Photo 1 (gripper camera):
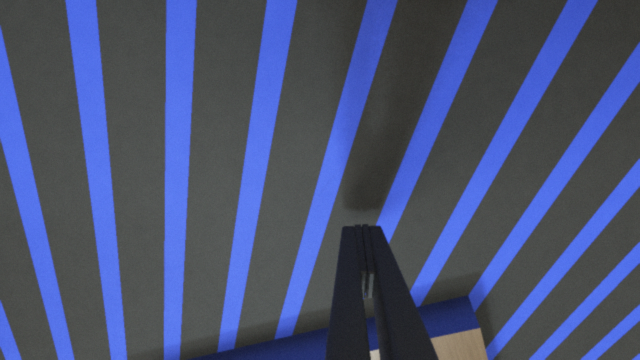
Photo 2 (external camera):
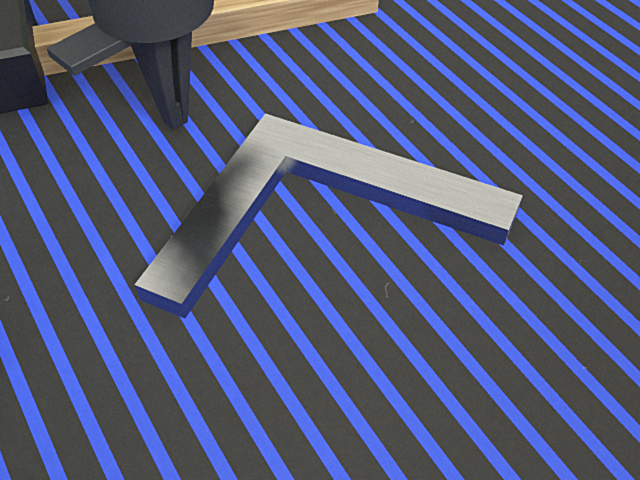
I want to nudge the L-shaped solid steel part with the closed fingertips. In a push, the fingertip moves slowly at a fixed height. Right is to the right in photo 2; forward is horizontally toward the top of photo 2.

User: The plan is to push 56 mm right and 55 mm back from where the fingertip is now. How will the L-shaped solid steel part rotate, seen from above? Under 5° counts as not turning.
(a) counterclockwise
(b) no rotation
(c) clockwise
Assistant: a
